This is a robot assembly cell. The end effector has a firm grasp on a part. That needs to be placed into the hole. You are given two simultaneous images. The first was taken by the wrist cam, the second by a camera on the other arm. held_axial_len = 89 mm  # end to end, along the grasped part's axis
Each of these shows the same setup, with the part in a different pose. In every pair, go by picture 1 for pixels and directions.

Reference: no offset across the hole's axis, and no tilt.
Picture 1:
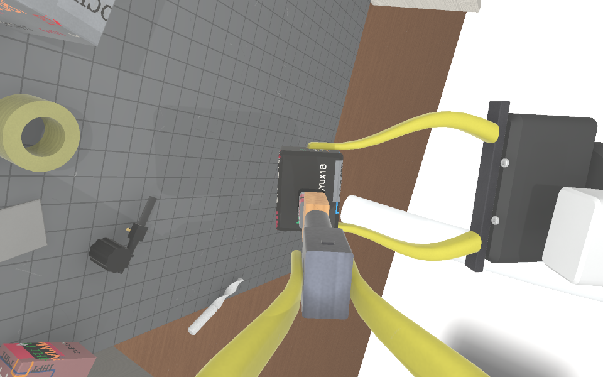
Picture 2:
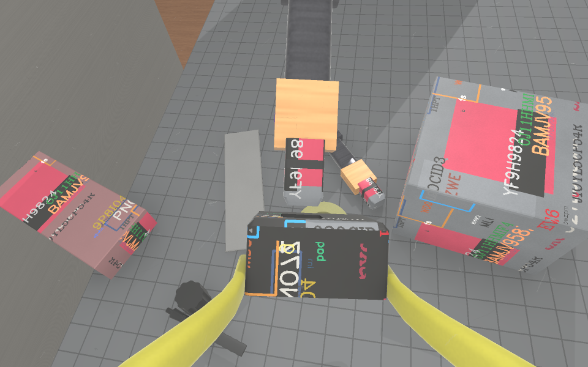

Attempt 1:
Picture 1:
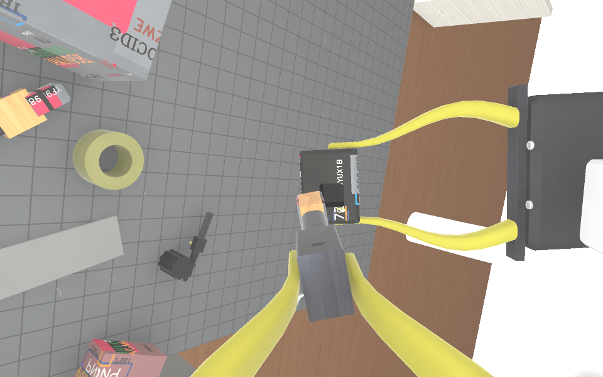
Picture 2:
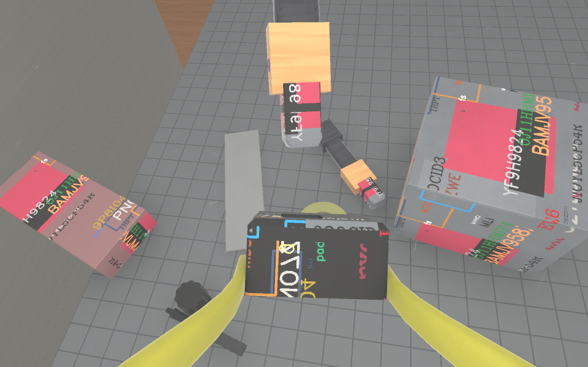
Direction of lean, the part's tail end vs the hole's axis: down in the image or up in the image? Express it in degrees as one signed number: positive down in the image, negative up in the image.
+5
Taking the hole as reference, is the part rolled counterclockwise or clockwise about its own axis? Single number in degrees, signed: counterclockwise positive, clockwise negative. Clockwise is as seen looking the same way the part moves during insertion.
+7
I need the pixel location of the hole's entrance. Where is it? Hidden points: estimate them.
(331,195)
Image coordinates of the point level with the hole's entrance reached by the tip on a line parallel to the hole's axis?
(316,196)

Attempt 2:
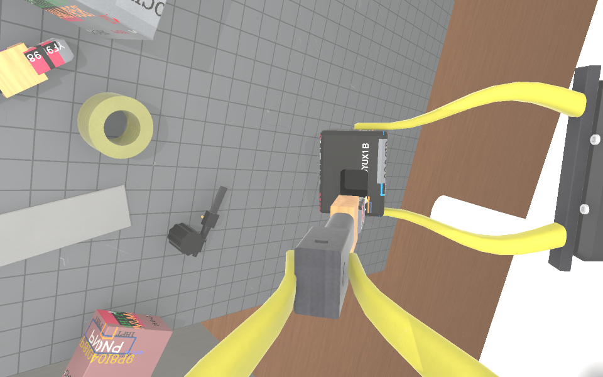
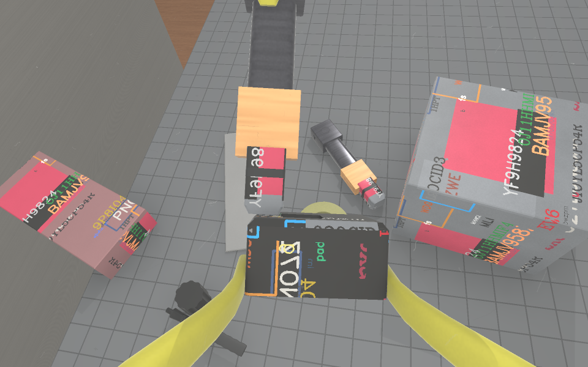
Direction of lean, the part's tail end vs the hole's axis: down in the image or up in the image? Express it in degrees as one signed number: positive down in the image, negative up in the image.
-1
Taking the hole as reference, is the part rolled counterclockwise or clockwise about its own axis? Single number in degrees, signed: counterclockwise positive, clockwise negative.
0
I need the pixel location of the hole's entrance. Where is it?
(353,183)
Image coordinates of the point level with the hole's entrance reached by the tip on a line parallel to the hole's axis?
(352,207)

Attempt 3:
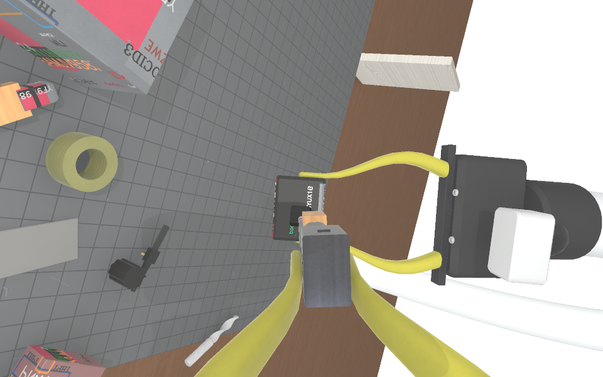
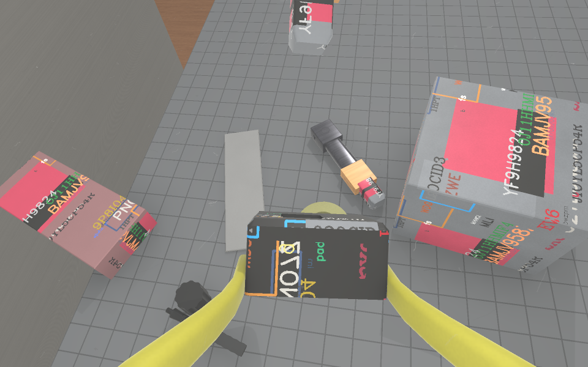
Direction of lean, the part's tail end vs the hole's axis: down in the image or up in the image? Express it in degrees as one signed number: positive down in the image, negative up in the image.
0
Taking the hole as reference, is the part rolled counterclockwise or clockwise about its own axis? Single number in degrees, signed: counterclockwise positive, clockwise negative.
+6
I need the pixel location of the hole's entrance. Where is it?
(300,216)
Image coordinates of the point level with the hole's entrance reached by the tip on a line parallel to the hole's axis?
(305,216)

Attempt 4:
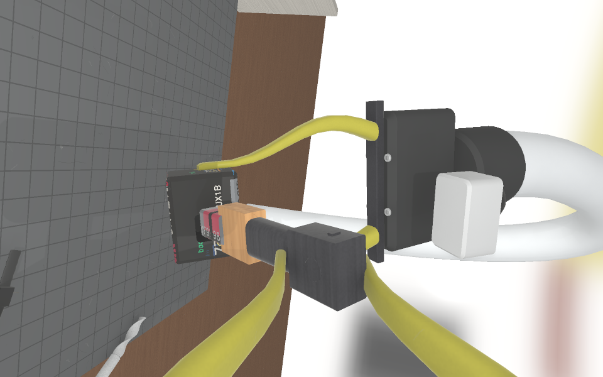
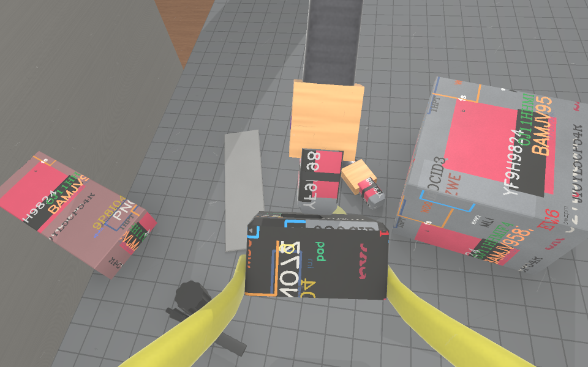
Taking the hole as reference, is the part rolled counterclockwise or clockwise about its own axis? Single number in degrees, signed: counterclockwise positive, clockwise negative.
0
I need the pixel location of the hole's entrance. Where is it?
(210,227)
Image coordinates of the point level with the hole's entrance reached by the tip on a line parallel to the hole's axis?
(210,218)
